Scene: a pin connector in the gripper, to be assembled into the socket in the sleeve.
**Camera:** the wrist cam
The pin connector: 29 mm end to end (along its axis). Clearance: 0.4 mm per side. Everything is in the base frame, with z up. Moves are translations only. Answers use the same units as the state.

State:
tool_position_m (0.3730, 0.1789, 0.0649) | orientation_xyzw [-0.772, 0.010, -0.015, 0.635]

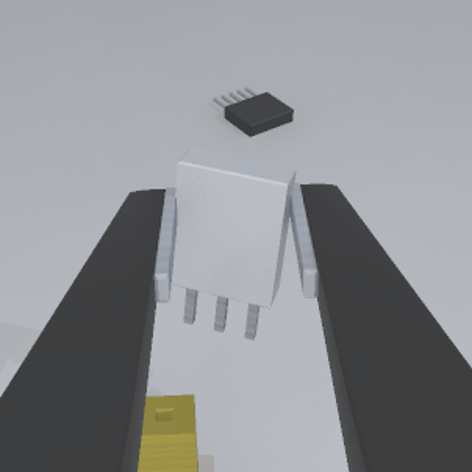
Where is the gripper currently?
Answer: (0.3730, 0.1789, 0.0649)
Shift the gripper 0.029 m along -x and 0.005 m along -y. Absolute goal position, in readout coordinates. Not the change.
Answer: (0.3440, 0.1739, 0.0649)
